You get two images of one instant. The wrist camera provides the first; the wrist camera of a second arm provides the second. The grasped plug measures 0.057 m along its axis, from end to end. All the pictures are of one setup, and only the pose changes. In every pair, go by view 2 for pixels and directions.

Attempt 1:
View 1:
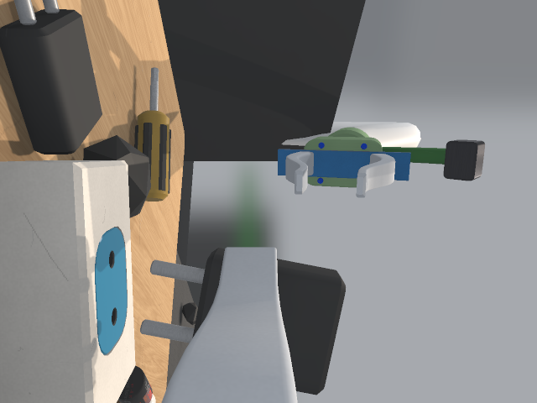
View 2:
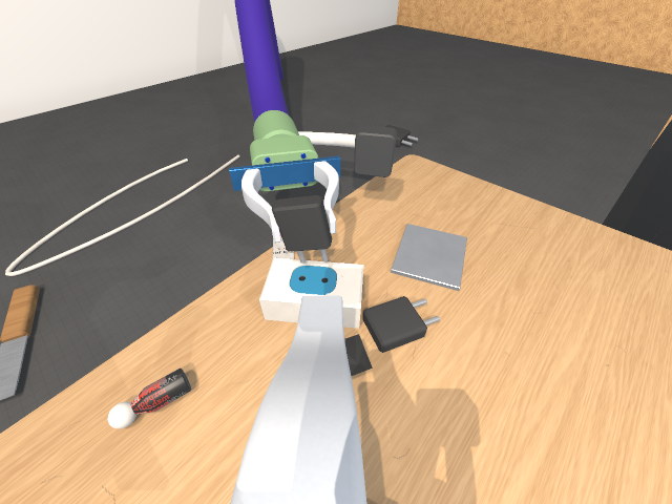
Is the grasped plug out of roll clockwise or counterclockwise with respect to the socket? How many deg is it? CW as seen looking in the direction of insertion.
0°
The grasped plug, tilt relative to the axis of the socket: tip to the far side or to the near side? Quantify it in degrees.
7° to the near side
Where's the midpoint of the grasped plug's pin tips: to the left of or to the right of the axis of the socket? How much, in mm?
2 mm right
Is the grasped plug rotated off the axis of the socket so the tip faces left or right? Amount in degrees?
10° right
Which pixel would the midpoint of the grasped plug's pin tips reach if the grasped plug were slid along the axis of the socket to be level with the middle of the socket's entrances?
(315, 271)

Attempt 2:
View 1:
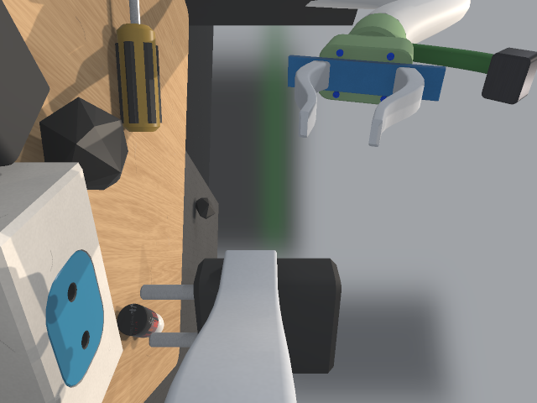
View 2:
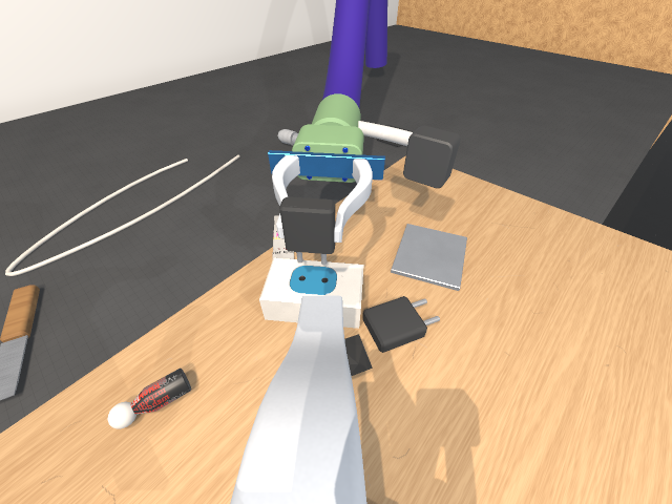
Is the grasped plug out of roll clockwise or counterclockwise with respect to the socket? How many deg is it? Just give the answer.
0°
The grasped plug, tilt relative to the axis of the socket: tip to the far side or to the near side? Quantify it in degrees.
0°
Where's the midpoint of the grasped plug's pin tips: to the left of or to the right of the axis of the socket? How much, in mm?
0 mm
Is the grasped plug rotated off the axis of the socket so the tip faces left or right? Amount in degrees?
0°
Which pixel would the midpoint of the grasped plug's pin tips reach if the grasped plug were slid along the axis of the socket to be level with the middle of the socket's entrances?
(313, 279)

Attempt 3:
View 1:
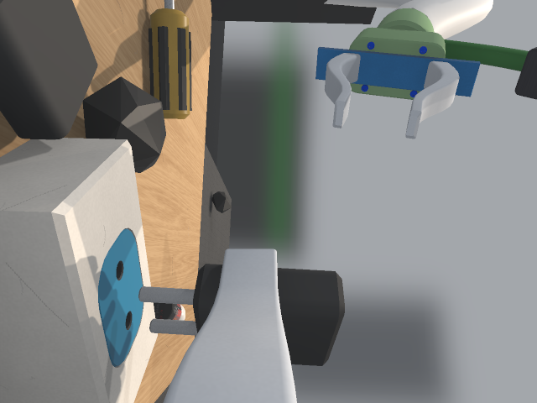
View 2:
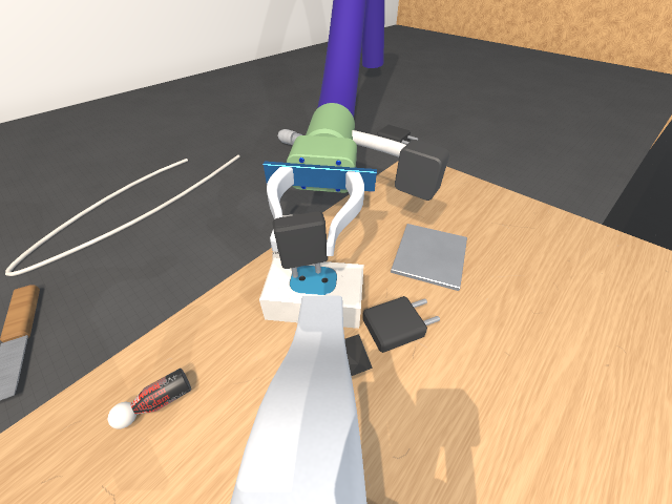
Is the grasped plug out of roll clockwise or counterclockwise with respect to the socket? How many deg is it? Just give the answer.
19° counterclockwise
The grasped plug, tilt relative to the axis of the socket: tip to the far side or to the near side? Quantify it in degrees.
0°
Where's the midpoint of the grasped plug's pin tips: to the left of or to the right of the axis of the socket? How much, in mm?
5 mm left
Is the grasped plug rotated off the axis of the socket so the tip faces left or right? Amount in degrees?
2° right
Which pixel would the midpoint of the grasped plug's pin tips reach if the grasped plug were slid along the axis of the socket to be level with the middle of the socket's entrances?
(307, 278)
